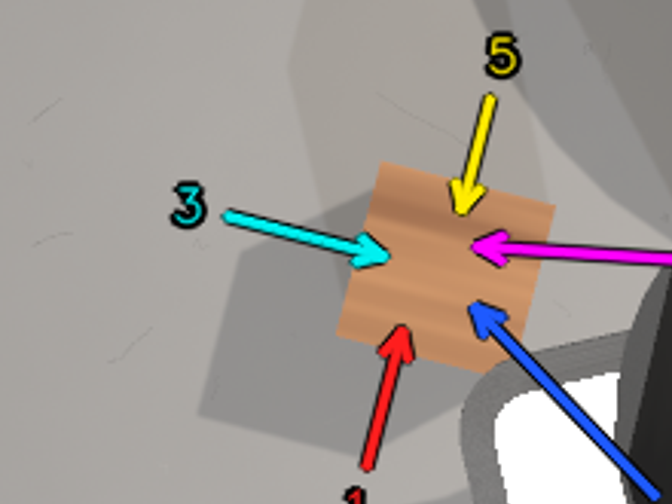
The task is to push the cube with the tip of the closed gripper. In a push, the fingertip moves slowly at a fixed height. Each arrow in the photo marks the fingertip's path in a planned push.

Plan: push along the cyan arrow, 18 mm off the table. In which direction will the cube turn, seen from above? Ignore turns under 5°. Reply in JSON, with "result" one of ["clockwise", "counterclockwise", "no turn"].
{"result": "no turn"}
